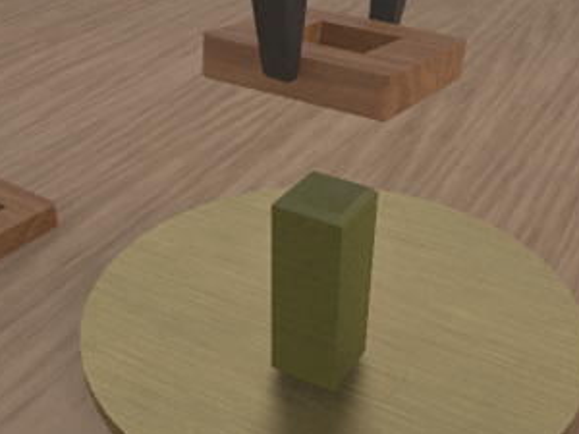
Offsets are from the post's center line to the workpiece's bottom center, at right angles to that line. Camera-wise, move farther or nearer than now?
Nearer
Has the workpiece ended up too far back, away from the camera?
Yes
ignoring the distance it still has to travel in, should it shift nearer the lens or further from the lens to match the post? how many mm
nearer the lens, 7.2 mm
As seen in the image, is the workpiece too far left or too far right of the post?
Too far right
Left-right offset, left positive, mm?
-1.2 mm
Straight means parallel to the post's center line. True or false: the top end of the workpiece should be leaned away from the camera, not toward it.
False
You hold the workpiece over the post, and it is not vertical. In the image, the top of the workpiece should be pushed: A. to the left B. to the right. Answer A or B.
A
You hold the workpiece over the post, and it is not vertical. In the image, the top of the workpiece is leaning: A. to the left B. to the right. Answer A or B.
B
